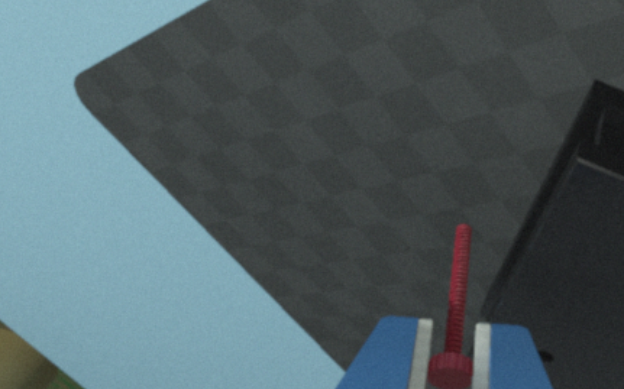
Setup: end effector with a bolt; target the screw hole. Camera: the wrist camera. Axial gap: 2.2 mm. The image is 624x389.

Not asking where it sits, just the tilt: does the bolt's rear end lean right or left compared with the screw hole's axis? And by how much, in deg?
14 deg right
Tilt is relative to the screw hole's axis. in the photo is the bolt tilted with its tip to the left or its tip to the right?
left
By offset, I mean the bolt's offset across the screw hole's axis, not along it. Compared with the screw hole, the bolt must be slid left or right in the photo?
Right
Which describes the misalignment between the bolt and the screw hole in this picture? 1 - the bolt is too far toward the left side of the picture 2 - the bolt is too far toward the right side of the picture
1
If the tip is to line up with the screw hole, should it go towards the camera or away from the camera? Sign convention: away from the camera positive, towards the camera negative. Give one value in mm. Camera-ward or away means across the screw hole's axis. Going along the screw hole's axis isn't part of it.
+38
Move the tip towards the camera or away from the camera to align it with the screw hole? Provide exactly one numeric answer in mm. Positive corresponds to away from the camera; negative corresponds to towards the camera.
+38
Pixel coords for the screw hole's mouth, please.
[544, 356]
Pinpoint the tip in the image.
[464, 228]
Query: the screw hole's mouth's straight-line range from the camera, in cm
14.8 cm
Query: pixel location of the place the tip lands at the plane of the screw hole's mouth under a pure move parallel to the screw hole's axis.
[468, 219]
